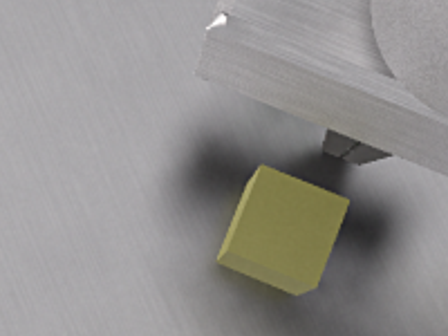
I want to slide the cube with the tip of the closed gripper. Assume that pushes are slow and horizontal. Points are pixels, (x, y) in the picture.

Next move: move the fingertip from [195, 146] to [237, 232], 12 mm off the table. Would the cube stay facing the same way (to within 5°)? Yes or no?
No
